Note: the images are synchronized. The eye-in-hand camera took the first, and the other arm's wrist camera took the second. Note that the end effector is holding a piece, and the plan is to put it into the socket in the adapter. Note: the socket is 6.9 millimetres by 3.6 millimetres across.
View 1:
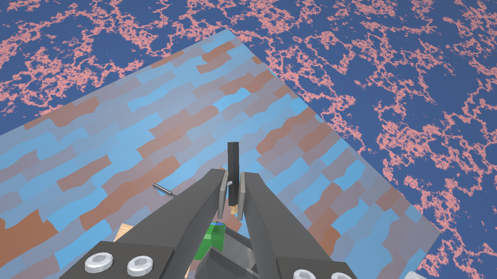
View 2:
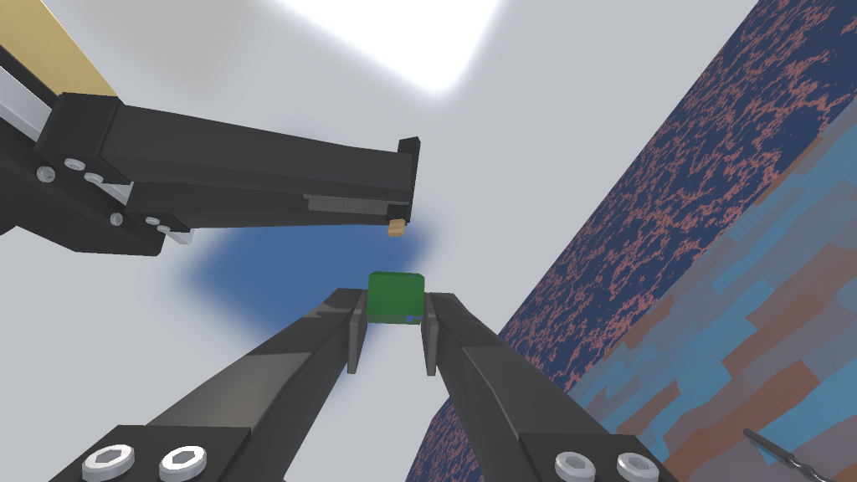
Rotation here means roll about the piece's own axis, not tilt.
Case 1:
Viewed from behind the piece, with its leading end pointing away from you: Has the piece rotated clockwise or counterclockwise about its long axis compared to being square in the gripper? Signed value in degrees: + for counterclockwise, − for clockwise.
-26
